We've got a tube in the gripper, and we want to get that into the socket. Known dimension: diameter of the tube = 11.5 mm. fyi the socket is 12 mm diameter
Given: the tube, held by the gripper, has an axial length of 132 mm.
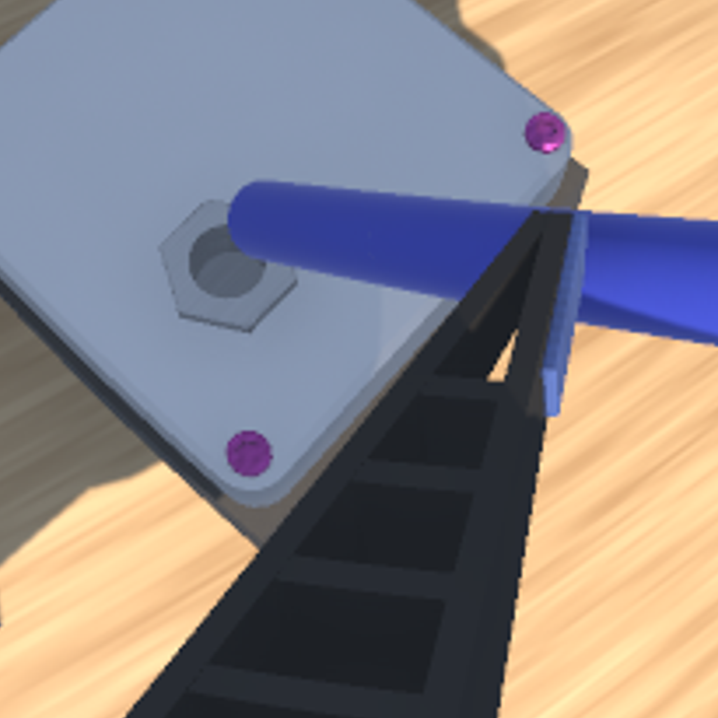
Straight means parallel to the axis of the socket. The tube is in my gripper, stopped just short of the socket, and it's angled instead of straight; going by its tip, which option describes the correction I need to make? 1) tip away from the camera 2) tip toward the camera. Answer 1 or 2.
2

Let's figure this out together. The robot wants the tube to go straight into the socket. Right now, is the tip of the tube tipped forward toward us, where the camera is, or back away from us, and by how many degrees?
Back away from us, 31 degrees.

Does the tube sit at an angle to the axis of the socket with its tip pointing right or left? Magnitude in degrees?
Left, 25°

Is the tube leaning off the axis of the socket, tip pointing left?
Yes
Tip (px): (263, 219)
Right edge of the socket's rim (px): (265, 255)
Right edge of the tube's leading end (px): (297, 211)
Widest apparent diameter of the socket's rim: 77 px
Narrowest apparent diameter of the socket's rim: 73 px
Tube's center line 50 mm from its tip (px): (463, 250)
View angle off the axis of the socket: 21°
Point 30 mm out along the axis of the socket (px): (210, 182)
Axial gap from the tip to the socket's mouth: 14.6 mm
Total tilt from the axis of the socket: 39°
